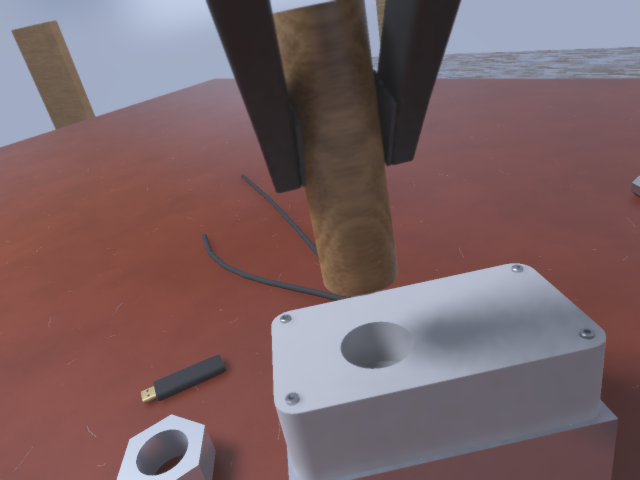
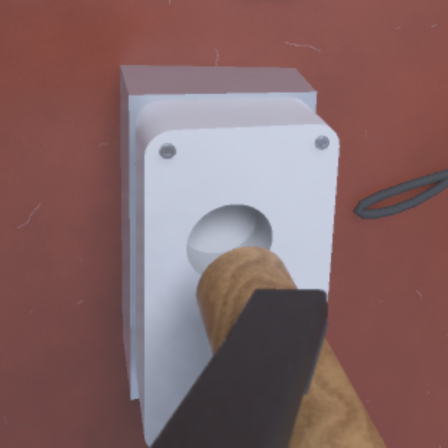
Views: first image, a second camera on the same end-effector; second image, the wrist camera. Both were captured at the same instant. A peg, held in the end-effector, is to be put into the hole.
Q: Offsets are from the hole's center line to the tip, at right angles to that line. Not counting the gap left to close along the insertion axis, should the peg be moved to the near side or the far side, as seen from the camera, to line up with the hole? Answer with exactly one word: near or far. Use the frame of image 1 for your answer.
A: far
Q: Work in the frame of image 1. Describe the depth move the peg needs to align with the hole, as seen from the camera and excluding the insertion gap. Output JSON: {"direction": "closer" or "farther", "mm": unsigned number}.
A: {"direction": "farther", "mm": 3}
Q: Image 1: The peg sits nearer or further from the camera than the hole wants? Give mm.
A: Nearer, 3 mm.
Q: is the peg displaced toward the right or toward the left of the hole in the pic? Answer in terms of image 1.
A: toward the left
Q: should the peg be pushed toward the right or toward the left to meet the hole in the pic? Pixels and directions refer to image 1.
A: toward the right
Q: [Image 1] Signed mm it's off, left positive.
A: 2 mm
